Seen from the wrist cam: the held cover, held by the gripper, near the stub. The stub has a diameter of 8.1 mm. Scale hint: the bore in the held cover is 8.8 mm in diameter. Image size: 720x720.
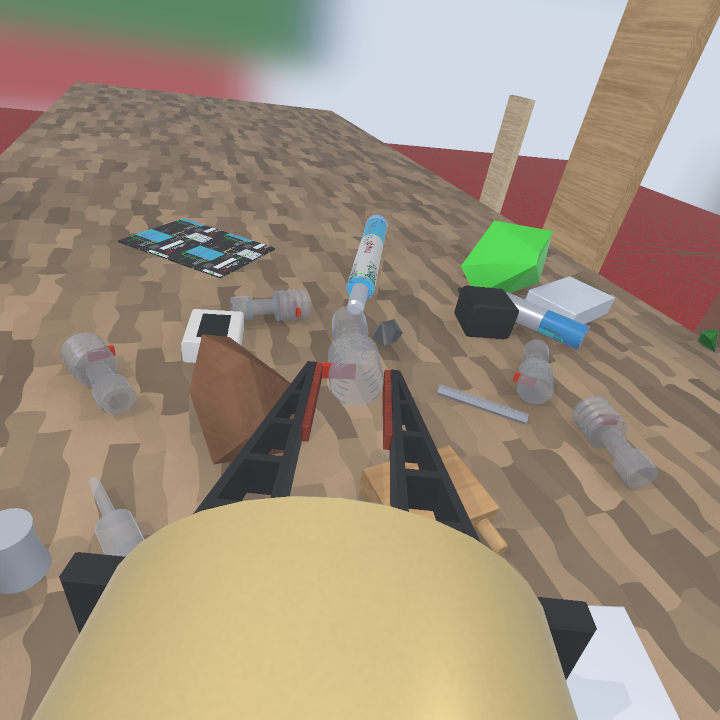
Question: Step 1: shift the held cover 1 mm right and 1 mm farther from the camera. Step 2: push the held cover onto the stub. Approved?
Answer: Not yet. Swing the held cover's rear end 10.3 deg left and 3.9 deg farther from the camera, pivoting on its leading end. Then make that move, and push it straight on.
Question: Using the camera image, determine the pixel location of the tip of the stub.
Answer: (355, 308)
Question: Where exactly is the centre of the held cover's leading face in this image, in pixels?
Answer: (348, 320)
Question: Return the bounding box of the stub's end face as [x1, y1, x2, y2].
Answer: [349, 303, 361, 314]
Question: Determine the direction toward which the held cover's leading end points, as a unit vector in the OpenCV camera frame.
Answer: [-0.08, -0.53, 0.85]
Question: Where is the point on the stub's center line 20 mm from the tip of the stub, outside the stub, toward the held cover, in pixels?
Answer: (349, 330)
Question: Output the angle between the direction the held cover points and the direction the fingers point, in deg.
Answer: 7.5
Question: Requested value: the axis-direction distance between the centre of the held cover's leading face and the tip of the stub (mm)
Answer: 14
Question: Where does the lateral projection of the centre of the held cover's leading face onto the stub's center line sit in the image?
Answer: (351, 323)
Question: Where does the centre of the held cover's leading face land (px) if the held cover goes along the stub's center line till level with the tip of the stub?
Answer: (352, 306)
